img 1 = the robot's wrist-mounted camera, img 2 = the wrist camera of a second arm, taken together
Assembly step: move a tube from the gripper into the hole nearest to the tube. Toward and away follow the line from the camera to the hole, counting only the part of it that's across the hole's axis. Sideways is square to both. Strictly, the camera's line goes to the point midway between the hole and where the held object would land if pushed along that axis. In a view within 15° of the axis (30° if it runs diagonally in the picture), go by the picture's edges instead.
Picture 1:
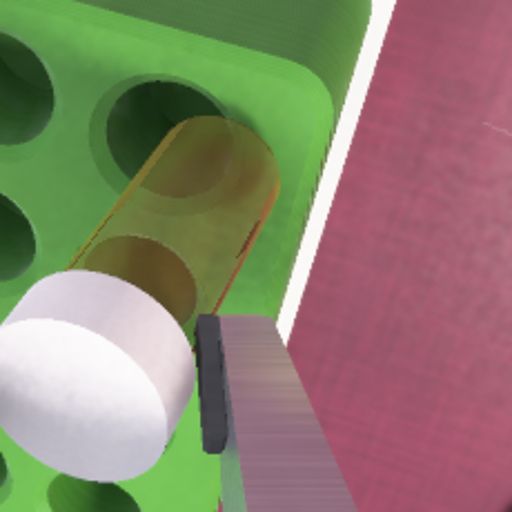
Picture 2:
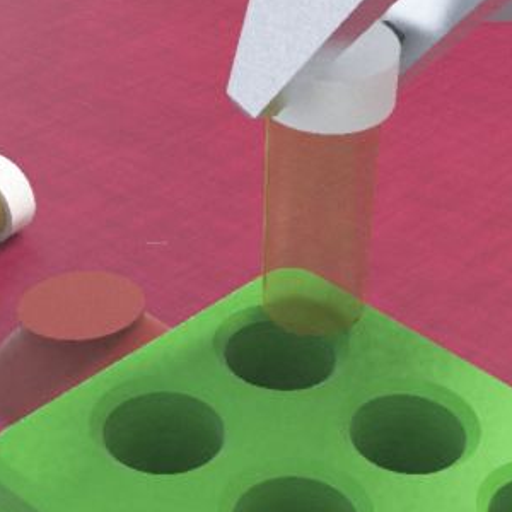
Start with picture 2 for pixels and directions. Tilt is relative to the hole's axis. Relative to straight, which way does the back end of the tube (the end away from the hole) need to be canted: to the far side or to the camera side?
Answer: Far side

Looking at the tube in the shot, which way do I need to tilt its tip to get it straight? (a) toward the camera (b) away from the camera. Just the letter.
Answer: a

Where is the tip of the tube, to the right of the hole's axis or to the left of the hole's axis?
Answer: right

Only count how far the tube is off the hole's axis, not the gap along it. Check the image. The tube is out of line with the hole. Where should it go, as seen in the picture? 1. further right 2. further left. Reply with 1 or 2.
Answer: 2

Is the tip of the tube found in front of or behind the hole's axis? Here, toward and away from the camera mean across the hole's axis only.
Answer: behind
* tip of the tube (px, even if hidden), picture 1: [220, 169]
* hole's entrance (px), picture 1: [164, 147]
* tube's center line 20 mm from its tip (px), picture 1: [170, 247]
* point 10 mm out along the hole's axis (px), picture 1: [143, 182]
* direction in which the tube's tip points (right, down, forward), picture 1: [0.41, -0.50, 0.77]
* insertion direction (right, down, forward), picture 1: [0.35, -0.51, 0.79]
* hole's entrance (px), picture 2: [281, 345]
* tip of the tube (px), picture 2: [312, 306]
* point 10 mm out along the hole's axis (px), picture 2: [285, 297]
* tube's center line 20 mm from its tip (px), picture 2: [318, 210]
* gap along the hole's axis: 3.0 mm
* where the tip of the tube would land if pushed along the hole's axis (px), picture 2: [311, 320]
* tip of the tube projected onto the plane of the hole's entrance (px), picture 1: [225, 159]
